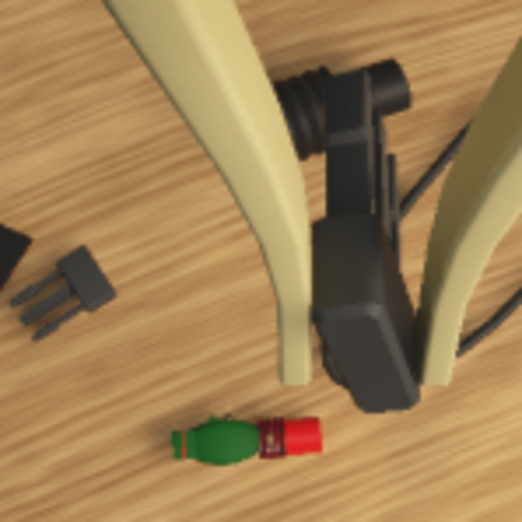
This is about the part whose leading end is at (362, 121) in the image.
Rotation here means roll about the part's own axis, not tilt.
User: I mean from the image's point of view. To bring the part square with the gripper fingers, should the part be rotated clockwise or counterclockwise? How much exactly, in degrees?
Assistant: 16° clockwise
